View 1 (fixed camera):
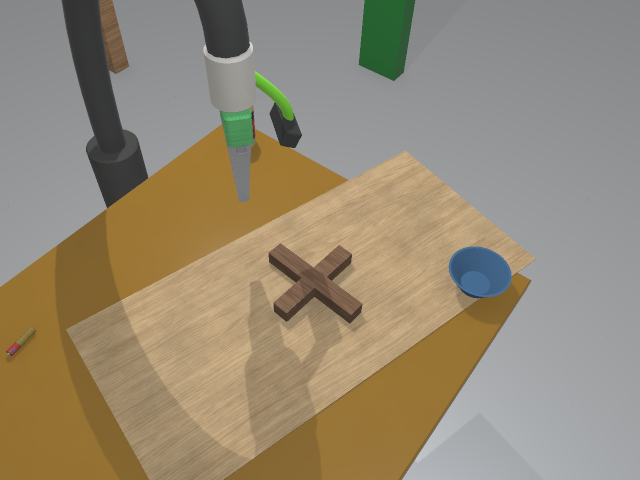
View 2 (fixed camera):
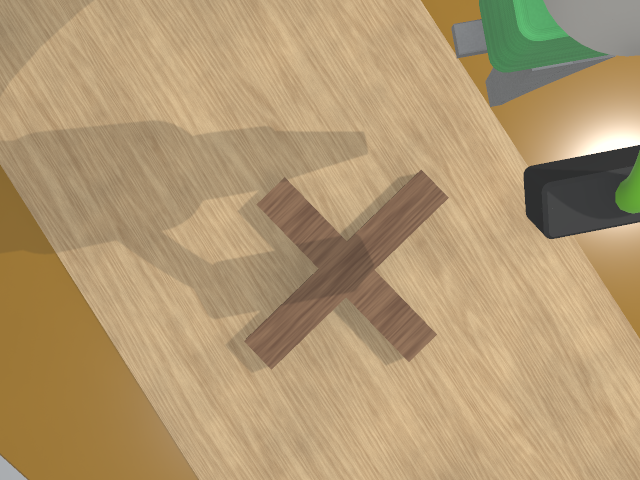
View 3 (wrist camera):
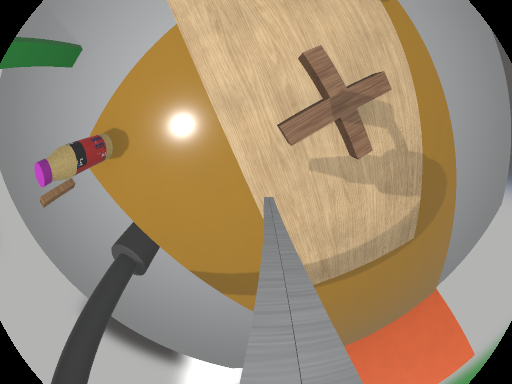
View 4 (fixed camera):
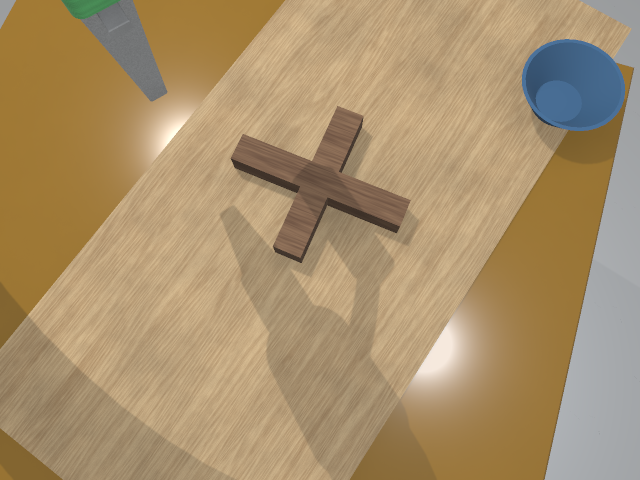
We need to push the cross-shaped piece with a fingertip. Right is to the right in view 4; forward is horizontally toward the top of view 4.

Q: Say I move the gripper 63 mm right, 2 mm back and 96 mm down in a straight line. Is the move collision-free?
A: No
